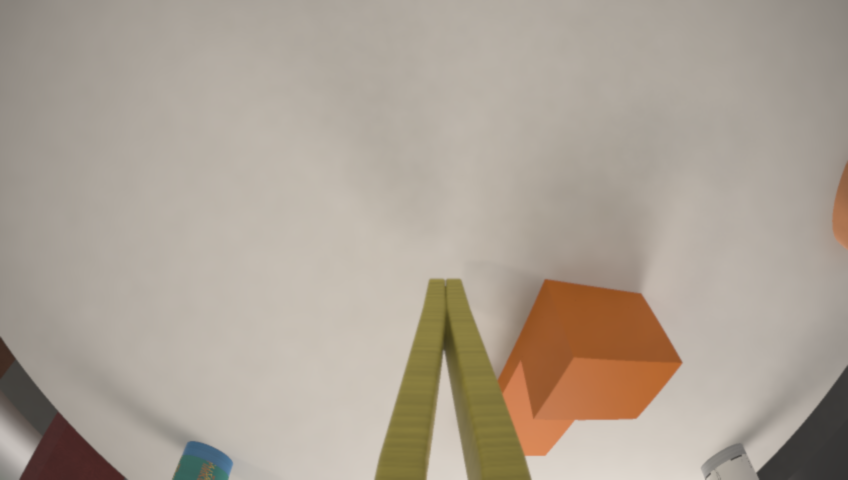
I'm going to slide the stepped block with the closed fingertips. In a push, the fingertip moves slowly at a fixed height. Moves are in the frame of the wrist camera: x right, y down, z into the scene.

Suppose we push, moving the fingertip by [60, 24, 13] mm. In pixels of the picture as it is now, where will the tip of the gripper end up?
[574, 346]

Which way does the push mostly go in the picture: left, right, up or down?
right

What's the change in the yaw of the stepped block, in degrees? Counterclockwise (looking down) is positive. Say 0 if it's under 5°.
-15

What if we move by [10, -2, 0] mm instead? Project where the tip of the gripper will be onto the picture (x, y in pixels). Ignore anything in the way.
[471, 298]

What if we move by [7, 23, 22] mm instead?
[457, 345]
